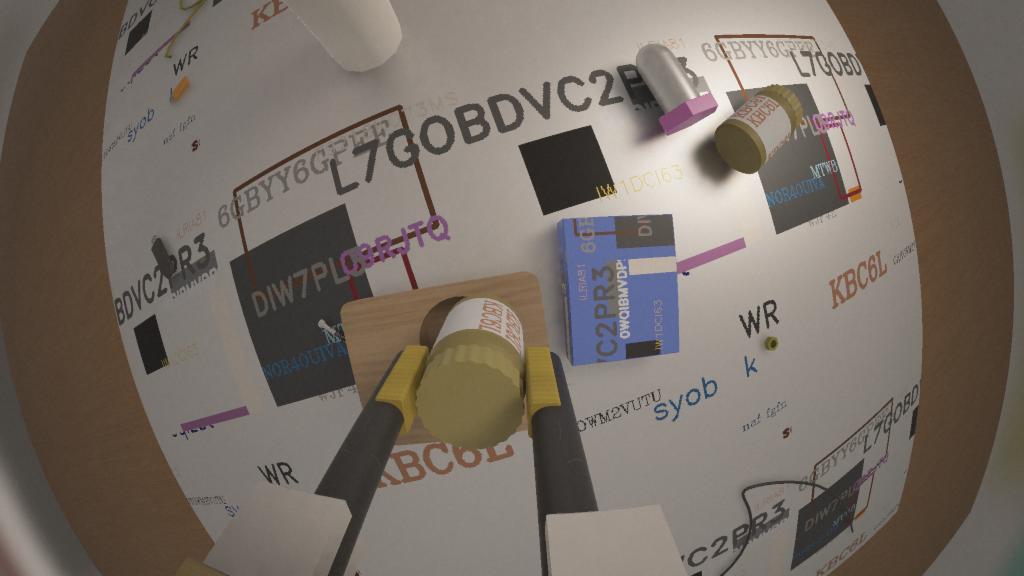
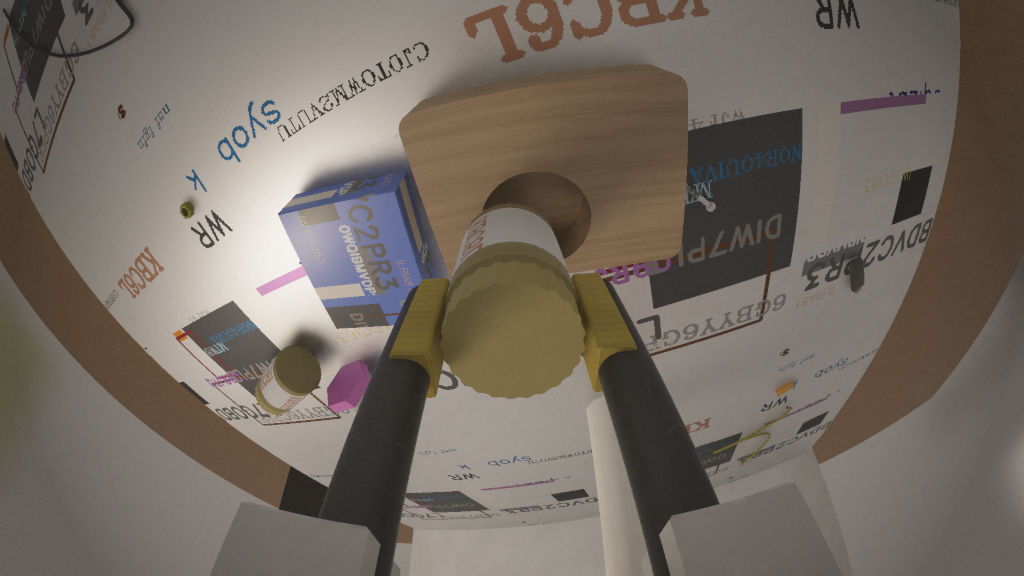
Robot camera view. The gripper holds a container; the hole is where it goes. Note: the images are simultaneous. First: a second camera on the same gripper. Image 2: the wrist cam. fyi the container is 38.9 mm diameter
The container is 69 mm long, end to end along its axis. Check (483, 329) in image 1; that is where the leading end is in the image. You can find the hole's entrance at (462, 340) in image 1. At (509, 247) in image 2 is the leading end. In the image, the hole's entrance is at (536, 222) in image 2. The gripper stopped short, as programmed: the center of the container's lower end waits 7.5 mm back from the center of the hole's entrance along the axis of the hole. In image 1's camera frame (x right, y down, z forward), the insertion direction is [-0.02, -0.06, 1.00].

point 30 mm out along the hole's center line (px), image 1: (454, 353)
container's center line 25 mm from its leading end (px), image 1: (479, 351)
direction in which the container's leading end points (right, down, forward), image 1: [0.00, -0.28, 0.96]
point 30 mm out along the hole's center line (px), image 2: (541, 264)
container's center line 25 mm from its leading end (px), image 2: (510, 272)
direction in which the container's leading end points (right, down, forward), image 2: [-0.02, -0.46, 0.89]
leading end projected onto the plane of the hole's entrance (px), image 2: (509, 237)
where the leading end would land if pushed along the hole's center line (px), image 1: (484, 327)
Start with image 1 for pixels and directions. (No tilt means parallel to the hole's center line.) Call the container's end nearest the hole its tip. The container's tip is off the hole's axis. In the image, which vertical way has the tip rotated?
Up
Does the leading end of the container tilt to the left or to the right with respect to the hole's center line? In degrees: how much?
1 deg right
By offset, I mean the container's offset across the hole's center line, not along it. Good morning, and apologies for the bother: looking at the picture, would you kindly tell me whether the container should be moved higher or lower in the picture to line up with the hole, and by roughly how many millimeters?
Lower, by 7 mm
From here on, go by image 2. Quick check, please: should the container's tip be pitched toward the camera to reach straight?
Yes
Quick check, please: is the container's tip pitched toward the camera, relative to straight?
No
